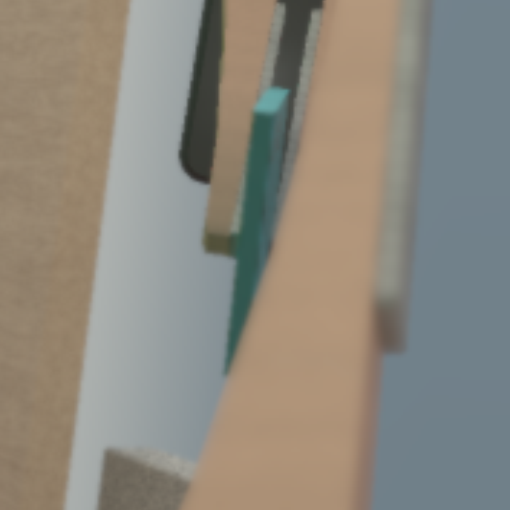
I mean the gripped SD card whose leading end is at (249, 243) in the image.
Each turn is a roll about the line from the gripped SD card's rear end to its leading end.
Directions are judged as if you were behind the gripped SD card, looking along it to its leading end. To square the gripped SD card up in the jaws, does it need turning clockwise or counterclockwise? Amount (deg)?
counterclockwise, 4°

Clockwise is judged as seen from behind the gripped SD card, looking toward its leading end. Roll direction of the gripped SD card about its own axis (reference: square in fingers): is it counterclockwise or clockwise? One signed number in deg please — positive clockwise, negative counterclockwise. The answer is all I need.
4

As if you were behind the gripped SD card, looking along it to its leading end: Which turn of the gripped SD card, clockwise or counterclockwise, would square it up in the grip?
counterclockwise
